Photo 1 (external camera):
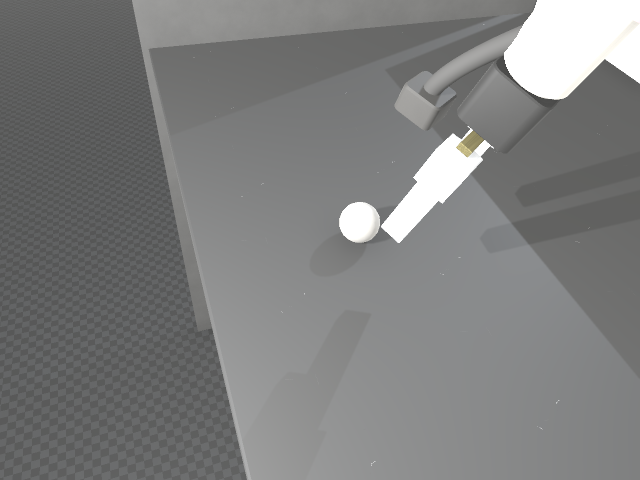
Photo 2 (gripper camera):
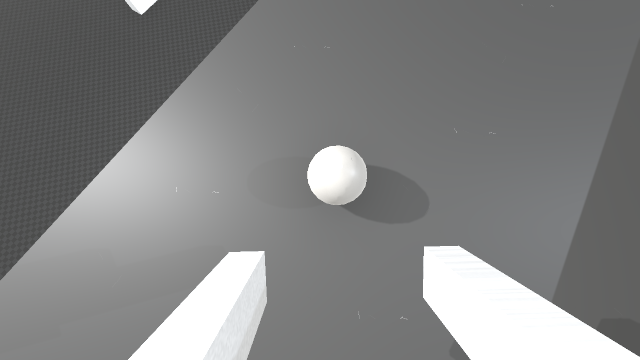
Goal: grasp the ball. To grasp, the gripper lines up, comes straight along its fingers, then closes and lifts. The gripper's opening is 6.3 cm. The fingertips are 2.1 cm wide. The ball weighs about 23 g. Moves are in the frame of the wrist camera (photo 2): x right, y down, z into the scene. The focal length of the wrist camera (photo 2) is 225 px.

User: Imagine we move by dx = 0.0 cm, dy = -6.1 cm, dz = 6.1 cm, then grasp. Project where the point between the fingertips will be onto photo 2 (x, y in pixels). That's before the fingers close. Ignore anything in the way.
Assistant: (334, 145)

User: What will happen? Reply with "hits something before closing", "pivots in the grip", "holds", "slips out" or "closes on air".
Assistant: slips out
